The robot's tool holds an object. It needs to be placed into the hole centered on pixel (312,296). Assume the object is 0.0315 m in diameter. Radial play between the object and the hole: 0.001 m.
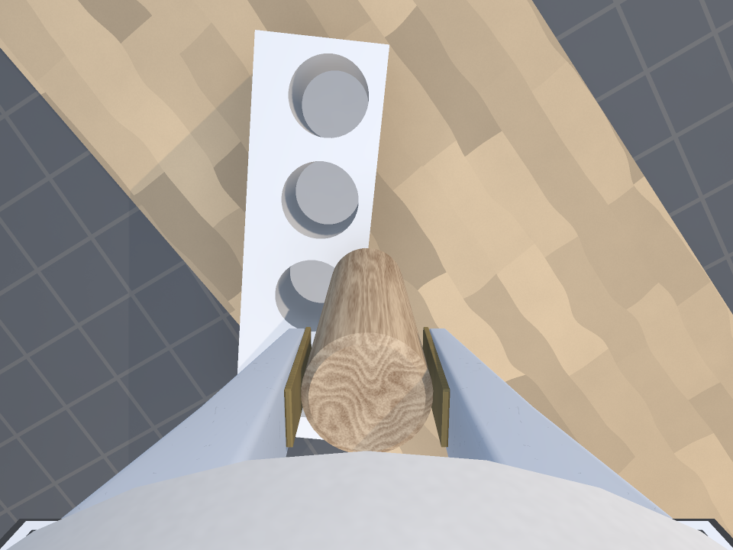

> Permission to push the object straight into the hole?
Not yet. Move the object 24.7 mm left and 7.1 mm toward the bottom of the picture. Then push it straight in.
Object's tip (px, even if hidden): (367, 282)
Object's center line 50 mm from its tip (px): (367, 316)
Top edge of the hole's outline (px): (311, 260)
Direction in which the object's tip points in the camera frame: [0.00, -0.23, 0.97]
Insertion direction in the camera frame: [0.00, -0.23, 0.97]
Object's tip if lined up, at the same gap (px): (311, 297)
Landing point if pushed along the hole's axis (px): (367, 281)
